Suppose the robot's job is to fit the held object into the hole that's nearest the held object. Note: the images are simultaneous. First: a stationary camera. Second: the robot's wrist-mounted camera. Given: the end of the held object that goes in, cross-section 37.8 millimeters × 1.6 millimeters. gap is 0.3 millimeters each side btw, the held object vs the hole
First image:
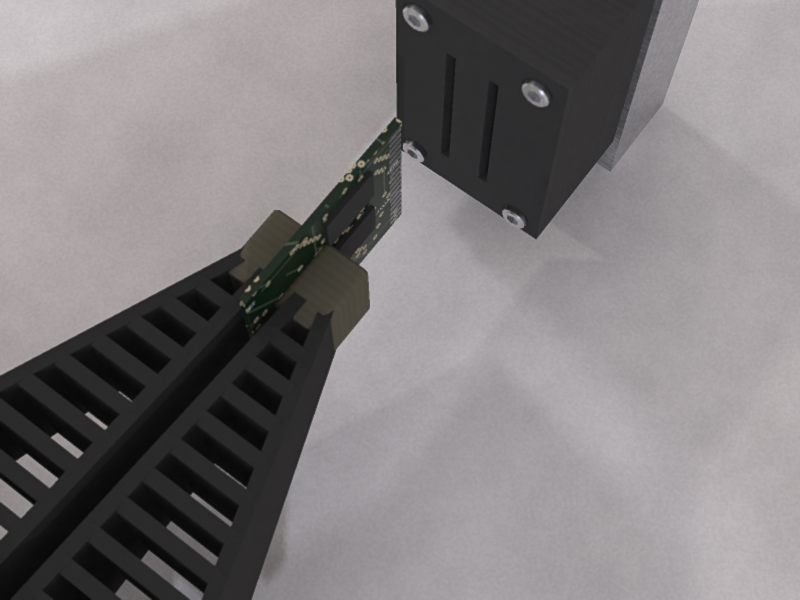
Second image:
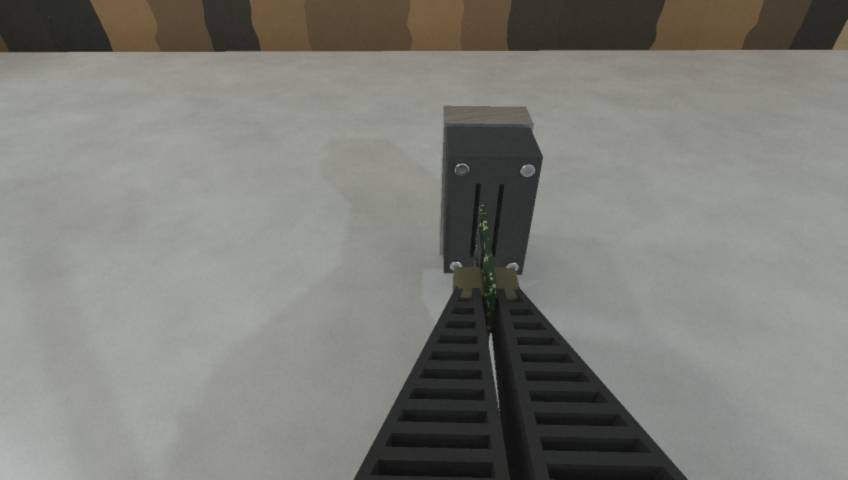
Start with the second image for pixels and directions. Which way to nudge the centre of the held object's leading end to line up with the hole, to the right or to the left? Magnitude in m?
0.000 m
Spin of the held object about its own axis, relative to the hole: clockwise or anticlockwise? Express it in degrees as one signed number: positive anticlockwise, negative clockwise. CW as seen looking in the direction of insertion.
0
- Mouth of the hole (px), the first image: (447, 109)
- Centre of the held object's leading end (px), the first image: (399, 168)
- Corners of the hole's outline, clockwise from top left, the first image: (446, 52), (455, 58), (449, 158), (440, 152)
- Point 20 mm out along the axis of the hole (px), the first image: (386, 181)
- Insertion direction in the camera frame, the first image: [0.60, -0.74, 0.30]
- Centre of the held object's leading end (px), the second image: (478, 245)
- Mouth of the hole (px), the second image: (475, 222)
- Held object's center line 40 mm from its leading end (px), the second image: (487, 317)
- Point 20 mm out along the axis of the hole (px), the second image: (478, 250)
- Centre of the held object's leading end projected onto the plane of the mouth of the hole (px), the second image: (475, 222)
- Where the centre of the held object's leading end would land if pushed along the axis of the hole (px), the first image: (448, 109)
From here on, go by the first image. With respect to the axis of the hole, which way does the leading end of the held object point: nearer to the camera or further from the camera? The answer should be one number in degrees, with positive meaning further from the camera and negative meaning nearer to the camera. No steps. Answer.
0
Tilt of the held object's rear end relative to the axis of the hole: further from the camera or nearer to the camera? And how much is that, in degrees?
0°
